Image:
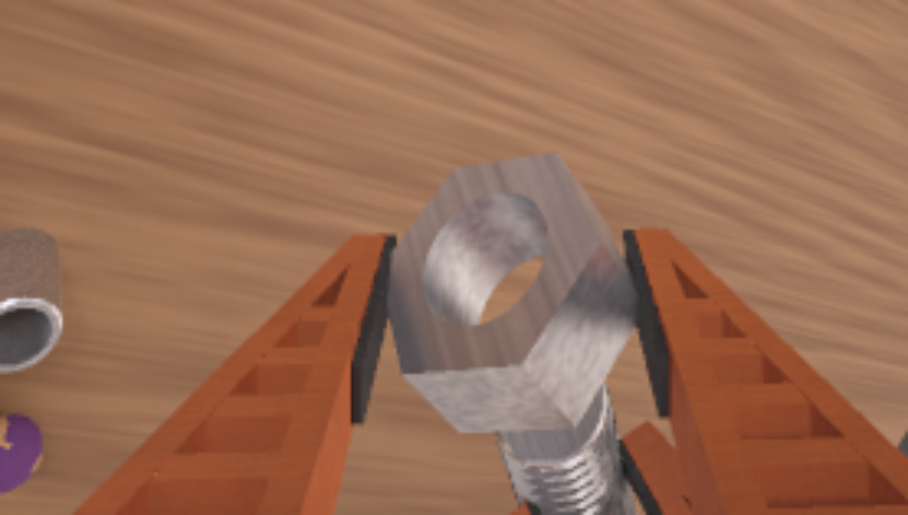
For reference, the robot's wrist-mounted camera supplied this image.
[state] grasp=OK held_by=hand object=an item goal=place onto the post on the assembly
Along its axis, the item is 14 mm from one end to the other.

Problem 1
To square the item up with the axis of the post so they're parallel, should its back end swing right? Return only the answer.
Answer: Yes

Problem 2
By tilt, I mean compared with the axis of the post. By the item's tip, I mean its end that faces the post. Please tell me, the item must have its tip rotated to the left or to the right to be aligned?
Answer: To the left.

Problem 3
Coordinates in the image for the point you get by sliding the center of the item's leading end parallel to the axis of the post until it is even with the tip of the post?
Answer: [556, 393]

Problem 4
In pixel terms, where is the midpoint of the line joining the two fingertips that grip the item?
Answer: [510, 255]

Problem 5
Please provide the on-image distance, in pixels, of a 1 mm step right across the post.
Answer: 7.8

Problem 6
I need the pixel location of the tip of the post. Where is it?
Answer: [548, 400]

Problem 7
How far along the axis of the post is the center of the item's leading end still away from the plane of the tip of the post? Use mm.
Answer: 16.7 mm

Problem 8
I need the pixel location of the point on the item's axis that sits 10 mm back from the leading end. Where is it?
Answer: [498, 273]

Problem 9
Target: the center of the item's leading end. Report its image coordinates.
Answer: [535, 318]

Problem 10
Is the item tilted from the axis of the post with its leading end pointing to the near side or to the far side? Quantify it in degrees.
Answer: Near side, 5 degrees

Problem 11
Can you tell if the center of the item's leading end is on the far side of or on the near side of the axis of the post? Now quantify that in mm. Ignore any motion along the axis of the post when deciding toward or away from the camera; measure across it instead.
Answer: Far side, 0.5 mm

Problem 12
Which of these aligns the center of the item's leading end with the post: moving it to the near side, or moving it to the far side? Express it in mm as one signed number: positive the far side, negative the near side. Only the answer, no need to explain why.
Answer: -0.5
